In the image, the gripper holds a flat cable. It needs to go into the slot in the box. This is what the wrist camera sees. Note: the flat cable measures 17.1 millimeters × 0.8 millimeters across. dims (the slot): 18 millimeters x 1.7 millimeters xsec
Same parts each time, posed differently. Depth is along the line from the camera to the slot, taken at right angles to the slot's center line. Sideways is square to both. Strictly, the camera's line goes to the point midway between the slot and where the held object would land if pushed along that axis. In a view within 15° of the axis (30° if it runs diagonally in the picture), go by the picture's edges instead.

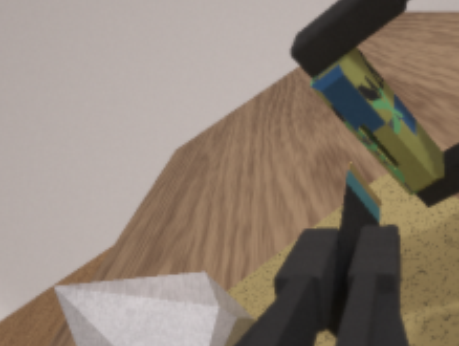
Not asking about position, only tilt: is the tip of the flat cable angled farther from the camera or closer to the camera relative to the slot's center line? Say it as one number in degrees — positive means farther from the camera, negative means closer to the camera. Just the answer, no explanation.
-2
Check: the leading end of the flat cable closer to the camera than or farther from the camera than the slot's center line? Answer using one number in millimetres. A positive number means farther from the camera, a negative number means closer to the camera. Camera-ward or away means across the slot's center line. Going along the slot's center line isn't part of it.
7
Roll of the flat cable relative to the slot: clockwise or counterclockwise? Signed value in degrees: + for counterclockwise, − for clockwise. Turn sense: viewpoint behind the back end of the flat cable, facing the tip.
-7
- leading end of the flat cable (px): x=365, y=182
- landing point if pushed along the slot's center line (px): x=366, y=164

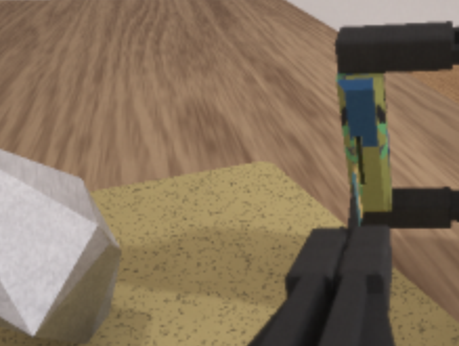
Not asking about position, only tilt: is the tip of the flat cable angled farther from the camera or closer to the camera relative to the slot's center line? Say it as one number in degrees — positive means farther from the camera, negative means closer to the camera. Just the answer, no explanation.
0
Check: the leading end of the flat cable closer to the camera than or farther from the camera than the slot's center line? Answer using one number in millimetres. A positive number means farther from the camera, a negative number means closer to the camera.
0
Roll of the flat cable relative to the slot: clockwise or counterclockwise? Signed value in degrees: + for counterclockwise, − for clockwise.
0
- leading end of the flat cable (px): x=357, y=188
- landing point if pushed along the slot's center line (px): x=360, y=162

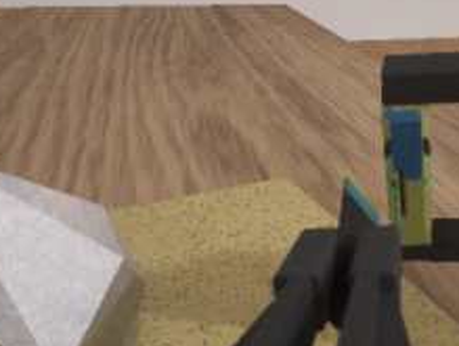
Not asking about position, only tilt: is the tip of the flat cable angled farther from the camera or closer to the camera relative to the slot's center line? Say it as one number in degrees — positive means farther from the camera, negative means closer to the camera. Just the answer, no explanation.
1
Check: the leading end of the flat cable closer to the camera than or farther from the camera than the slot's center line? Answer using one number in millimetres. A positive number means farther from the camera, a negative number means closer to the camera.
-2
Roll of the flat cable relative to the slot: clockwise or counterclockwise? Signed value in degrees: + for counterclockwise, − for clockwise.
30
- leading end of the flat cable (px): x=363, y=189
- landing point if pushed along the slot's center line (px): x=363, y=187

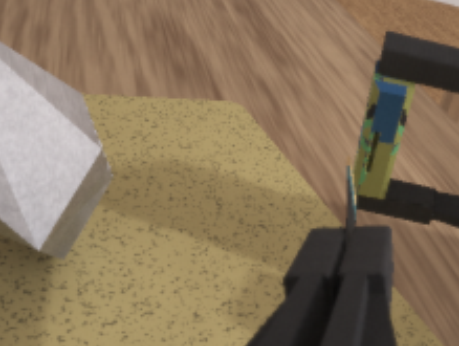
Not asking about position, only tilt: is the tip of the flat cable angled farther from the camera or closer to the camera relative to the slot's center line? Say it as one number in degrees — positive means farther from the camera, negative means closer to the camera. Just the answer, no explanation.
-2
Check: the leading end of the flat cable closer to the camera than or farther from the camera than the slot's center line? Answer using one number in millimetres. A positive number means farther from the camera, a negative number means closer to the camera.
-14
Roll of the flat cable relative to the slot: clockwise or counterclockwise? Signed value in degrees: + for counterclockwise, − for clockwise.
16
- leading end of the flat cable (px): x=352, y=178
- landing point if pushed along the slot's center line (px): x=359, y=118

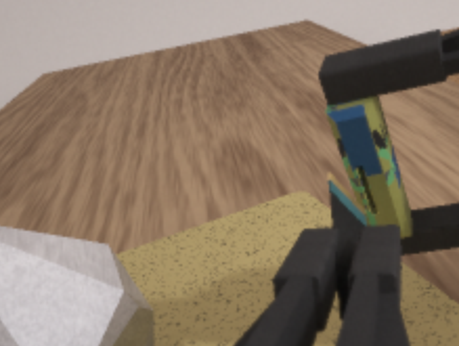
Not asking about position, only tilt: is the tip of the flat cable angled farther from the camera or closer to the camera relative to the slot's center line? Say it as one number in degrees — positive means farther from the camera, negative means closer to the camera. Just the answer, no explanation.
3
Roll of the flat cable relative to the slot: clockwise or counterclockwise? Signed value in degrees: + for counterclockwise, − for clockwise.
21
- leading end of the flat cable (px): x=346, y=191
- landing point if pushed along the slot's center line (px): x=346, y=190

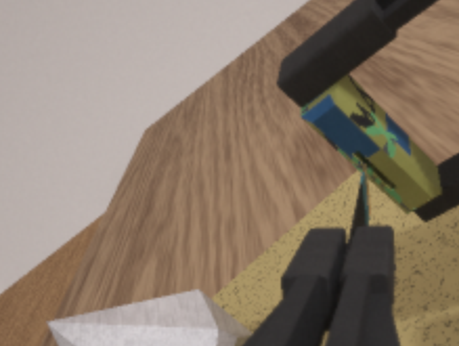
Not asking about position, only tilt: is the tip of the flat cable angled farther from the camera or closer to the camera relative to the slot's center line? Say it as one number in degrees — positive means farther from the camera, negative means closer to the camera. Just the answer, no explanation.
6
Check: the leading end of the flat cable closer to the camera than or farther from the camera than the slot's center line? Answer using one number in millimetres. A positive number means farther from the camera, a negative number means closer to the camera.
5
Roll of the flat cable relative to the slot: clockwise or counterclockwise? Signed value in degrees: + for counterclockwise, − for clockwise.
-35
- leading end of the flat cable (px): x=367, y=188
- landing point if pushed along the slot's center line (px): x=367, y=185

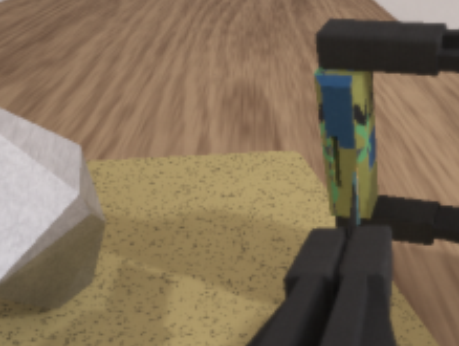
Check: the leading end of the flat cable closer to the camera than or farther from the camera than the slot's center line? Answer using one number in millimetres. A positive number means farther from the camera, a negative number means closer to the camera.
2
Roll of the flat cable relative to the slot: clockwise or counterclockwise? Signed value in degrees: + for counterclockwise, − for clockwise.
-1
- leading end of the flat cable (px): x=357, y=188
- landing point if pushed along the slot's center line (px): x=360, y=180

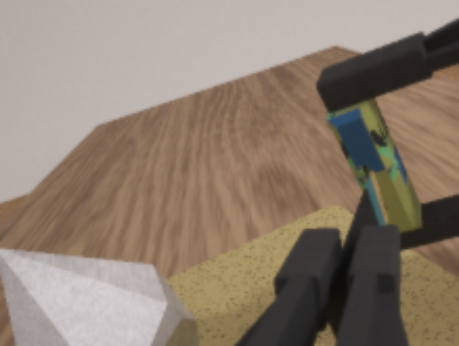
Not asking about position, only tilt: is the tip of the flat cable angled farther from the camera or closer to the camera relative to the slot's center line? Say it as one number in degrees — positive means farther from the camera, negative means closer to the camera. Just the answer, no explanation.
2
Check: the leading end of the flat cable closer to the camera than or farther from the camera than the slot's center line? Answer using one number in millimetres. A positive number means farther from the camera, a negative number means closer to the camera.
-6
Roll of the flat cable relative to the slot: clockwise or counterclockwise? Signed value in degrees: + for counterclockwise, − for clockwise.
-6
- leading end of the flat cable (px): x=379, y=195
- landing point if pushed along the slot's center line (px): x=381, y=173
